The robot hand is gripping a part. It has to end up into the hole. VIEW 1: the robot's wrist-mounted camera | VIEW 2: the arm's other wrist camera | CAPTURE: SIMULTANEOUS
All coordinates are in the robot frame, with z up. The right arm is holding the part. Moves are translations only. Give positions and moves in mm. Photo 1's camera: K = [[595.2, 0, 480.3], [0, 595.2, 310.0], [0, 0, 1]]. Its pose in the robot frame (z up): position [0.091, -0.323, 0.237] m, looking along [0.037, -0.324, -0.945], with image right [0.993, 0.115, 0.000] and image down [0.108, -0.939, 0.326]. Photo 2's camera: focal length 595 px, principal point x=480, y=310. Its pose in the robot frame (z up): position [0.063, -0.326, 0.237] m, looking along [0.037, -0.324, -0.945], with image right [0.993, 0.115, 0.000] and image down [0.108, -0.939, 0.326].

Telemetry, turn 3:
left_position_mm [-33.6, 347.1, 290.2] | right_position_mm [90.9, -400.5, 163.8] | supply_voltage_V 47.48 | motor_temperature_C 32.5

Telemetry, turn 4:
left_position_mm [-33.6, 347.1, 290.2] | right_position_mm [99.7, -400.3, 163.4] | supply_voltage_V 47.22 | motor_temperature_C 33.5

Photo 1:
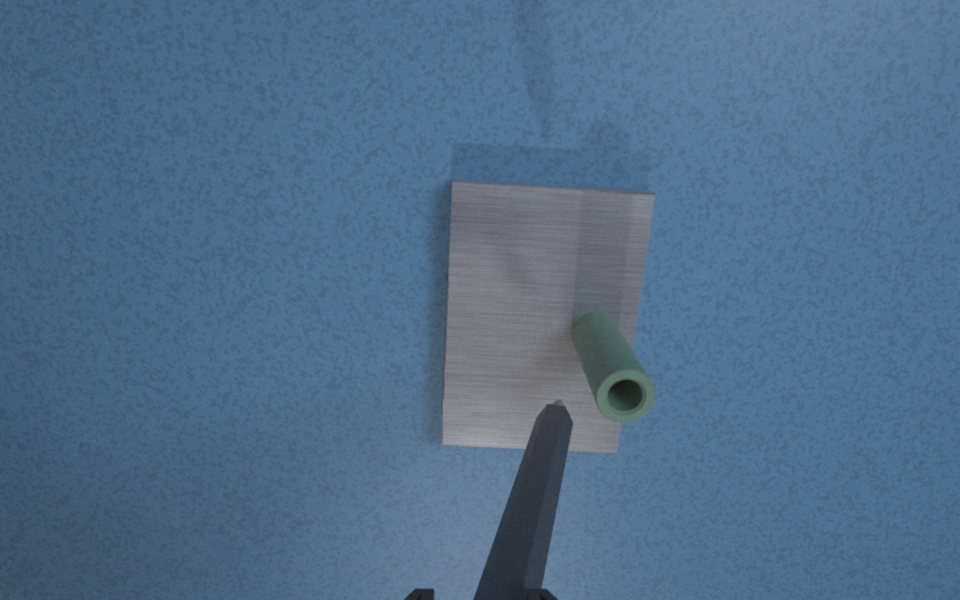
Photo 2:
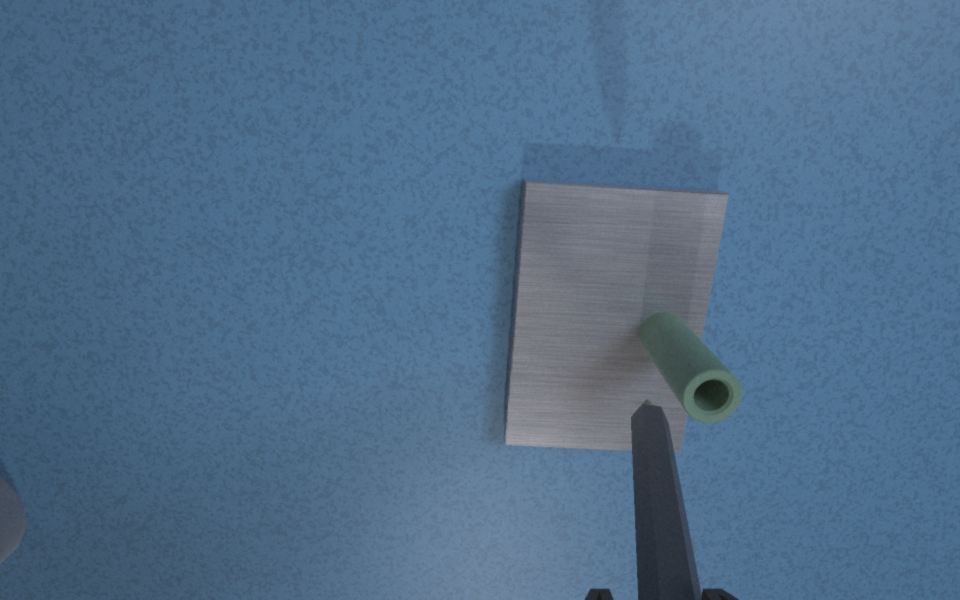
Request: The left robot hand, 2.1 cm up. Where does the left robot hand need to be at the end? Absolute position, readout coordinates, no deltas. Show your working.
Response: Now at [-33.6, 347.1, 290.2]
Move by [0.0, 0.0, 21.0]
x: -33.6 + 0.0 = -33.6
y: 347.1 + 0.0 = 347.1
z: 290.2 + 21.0 = 311.2
Final answer: [-33.6, 347.1, 311.2]
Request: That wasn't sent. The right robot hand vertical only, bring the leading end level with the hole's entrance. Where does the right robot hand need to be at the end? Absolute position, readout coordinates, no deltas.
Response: [99.7, -400.3, 161.9]
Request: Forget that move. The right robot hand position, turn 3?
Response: [90.9, -400.5, 163.8]
